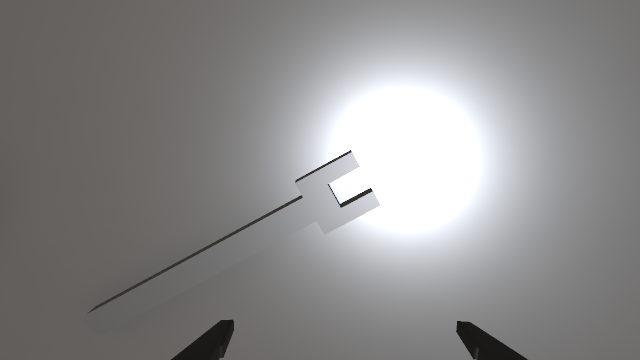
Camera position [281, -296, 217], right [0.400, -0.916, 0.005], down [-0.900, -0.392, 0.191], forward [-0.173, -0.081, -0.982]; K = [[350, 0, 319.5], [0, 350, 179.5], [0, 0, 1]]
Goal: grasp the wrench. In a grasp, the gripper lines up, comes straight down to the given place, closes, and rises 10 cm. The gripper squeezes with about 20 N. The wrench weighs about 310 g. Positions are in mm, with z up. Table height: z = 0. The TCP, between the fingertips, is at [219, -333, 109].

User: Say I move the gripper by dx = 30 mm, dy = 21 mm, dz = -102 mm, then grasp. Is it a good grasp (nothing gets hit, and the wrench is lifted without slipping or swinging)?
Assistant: No.

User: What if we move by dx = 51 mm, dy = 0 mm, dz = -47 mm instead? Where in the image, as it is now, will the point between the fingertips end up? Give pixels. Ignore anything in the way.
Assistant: [384, 168]
